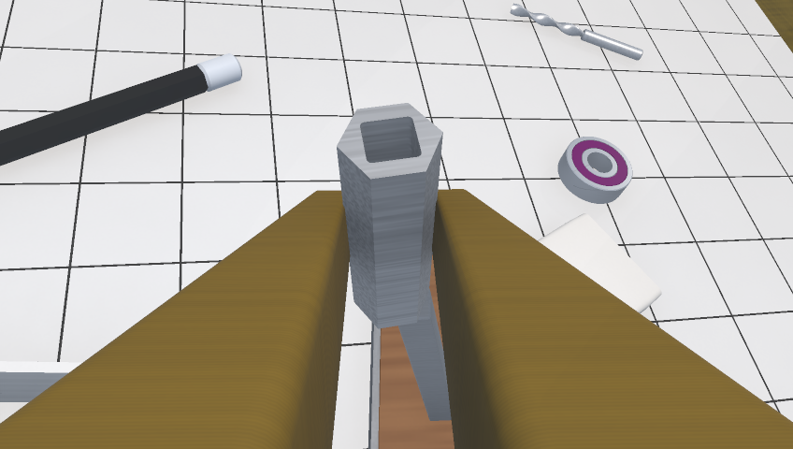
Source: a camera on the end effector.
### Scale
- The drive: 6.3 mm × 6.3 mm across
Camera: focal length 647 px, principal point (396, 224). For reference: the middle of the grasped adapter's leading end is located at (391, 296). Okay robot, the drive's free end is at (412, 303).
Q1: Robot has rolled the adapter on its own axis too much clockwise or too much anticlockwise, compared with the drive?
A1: anticlockwise
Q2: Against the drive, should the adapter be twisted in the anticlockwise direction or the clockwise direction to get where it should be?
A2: clockwise
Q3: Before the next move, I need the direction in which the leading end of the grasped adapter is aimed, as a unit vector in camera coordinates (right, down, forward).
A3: [0.00, 0.57, 0.82]
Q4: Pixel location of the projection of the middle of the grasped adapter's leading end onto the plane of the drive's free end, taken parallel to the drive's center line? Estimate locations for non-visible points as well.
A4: (395, 309)
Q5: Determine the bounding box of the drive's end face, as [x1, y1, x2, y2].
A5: [395, 286, 430, 320]
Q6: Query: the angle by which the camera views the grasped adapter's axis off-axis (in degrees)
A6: 28
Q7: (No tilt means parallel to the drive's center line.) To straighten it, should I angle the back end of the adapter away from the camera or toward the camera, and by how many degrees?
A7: Away from the camera, 2 degrees
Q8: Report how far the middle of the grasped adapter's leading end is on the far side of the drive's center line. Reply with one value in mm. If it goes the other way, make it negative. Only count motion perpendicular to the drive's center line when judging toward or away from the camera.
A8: 0
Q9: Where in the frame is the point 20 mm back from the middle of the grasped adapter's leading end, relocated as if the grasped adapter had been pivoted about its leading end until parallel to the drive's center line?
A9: (371, 233)
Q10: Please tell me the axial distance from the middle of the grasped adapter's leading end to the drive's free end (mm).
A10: 5
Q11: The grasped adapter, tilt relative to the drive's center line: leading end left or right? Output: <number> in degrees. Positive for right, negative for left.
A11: -8
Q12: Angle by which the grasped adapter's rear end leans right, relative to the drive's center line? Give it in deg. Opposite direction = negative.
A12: 8
